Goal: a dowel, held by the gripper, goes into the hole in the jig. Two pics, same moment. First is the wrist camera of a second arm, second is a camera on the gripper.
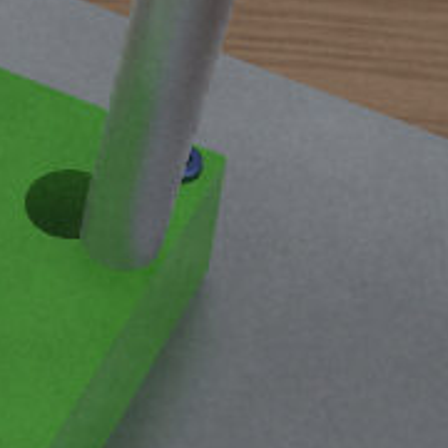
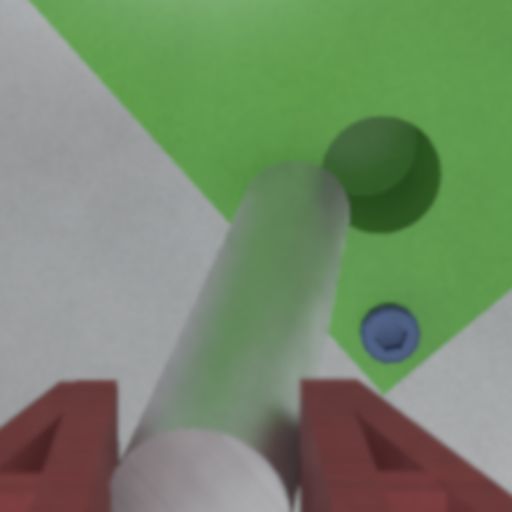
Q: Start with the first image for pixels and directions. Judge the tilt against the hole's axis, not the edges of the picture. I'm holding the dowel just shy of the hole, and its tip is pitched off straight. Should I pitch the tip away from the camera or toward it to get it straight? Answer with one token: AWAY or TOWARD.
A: TOWARD
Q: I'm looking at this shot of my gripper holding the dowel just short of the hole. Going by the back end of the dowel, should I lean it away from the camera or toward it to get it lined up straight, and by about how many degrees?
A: Away from the camera, 6.0°
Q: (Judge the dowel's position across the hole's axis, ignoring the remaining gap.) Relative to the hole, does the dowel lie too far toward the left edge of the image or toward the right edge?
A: It lies too far toward the right edge.
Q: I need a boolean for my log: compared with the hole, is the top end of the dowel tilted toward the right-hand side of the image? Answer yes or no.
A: yes
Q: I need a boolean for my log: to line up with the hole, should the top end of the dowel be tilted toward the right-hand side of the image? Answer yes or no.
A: no
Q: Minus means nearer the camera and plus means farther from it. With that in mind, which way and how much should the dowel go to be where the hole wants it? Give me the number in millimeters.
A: +7.0 mm
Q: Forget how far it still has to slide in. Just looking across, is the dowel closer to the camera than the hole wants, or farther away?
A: closer
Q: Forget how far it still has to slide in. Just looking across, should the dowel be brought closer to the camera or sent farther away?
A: farther away
